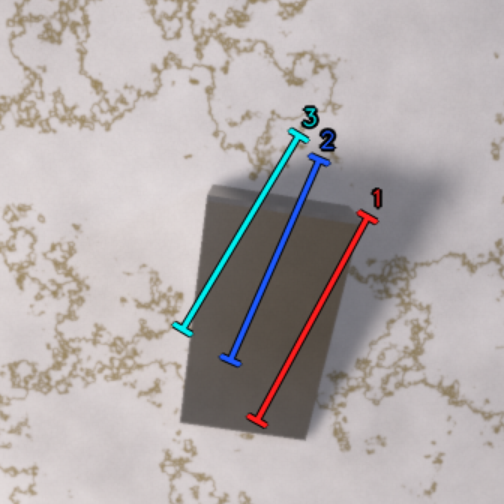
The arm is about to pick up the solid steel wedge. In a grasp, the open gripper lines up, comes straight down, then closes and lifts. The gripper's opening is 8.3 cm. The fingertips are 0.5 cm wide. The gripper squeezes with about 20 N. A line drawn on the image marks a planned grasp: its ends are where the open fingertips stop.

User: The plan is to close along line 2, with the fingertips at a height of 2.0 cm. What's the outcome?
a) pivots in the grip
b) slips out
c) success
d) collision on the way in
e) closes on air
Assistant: b
